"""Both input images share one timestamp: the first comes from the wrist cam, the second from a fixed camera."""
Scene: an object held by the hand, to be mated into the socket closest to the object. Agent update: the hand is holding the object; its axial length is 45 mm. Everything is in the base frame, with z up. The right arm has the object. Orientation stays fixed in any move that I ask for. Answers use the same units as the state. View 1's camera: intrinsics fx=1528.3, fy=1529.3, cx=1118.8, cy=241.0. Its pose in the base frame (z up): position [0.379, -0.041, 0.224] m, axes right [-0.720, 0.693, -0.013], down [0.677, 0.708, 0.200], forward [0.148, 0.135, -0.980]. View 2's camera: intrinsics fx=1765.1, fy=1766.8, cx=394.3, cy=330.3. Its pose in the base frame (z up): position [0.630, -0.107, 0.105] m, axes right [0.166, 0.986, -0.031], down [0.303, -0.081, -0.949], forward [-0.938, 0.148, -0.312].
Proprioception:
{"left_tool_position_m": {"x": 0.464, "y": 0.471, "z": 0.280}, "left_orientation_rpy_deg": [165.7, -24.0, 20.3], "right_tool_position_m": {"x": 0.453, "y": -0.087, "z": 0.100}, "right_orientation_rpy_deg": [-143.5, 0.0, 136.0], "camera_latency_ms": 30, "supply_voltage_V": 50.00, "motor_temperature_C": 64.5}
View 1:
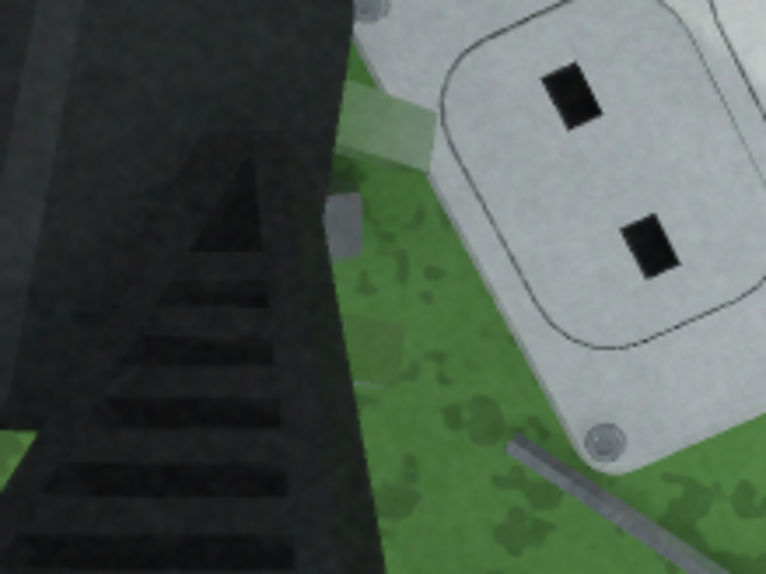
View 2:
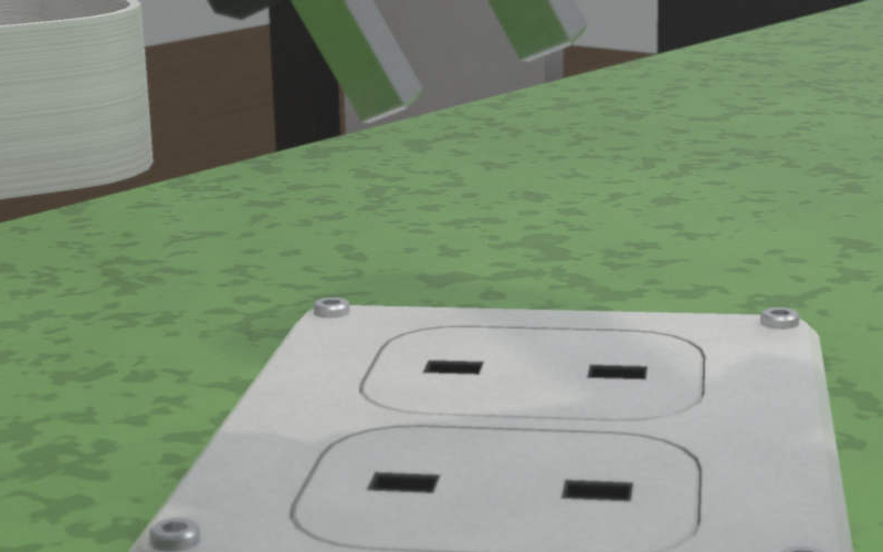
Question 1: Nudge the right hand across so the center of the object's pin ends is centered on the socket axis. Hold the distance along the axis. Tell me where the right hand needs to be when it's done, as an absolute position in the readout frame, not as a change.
{"x": 0.449, "y": -0.084, "z": 0.100}
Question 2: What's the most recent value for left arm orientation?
[165.7, -24.0, 20.3]
